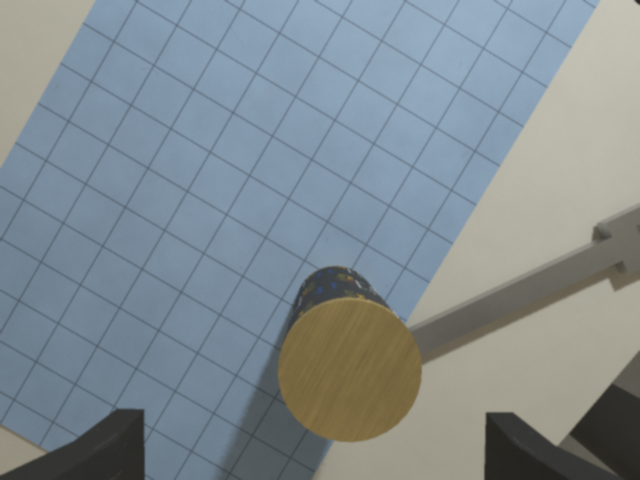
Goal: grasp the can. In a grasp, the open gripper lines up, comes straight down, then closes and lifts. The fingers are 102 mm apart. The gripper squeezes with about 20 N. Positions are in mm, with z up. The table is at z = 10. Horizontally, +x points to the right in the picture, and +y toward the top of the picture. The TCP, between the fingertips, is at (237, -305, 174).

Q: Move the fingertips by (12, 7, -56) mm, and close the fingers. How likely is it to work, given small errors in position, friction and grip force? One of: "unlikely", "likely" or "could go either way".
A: likely

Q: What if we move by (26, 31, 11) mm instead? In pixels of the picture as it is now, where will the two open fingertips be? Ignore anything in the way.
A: (222, 356) and (596, 359)

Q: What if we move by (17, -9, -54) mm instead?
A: (234, 403) and (476, 406)

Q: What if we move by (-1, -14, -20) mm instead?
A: (166, 457) and (460, 459)
